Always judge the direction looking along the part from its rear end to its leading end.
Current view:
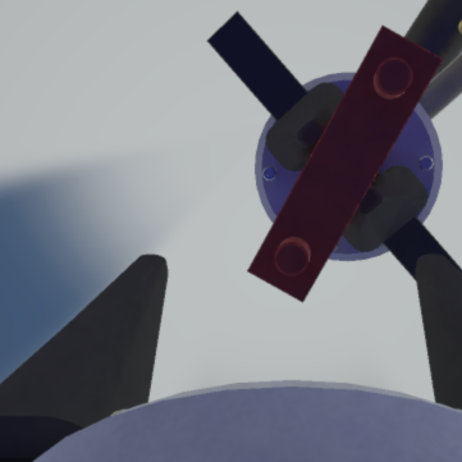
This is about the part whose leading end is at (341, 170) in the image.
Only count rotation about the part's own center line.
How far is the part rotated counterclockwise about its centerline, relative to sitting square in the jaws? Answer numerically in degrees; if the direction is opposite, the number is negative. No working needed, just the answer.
-19.4
